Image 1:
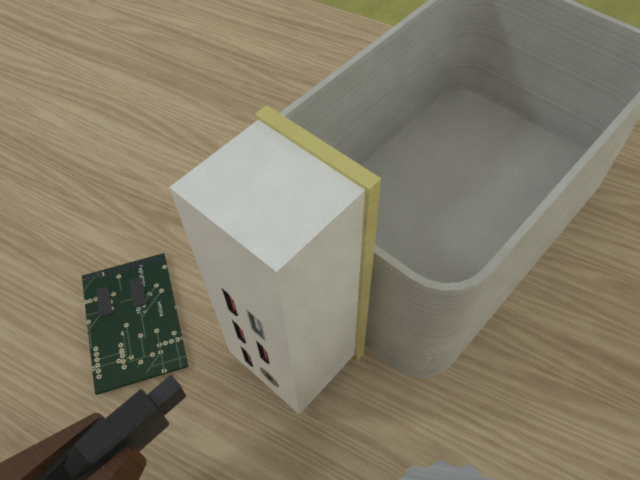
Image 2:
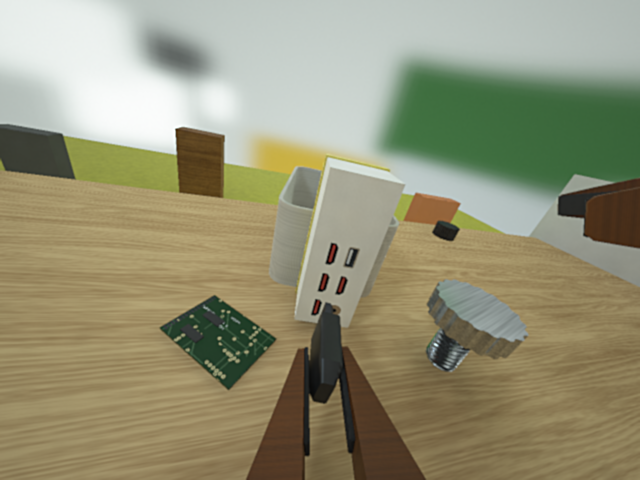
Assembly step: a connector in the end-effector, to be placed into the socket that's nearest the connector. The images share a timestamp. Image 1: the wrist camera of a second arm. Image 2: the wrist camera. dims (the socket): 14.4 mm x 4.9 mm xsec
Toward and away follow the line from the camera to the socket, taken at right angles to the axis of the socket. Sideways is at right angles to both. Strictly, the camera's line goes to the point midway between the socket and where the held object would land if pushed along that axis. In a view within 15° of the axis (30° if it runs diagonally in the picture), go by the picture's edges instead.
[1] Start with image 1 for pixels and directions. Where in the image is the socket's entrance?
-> (239, 333)
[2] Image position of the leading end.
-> (179, 386)
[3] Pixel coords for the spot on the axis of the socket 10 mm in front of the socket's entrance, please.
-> (217, 354)
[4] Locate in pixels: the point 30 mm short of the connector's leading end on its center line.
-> (98, 457)
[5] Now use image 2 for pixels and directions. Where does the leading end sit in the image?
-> (325, 312)
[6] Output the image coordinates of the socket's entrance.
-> (323, 282)
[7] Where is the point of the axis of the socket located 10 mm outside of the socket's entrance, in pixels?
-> (324, 294)
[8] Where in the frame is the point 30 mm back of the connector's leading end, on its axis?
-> (324, 372)
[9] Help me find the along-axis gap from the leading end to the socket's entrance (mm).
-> 26 mm
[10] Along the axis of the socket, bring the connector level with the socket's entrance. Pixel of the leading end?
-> (324, 280)
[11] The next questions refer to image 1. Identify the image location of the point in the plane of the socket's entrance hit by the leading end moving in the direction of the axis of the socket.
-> (238, 330)
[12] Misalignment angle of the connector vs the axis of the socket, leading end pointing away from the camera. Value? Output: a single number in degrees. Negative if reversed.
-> -1
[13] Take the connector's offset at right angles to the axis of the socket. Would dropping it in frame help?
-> Yes
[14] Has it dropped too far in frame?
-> No
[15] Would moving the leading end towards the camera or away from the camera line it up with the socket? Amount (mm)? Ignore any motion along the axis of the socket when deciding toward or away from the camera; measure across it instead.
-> away, 2 mm
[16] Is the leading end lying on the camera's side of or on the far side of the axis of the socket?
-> camera's side
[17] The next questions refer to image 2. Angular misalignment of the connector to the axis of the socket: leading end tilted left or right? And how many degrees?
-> right, 3°
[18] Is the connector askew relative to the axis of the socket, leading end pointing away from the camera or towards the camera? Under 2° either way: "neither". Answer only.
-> neither
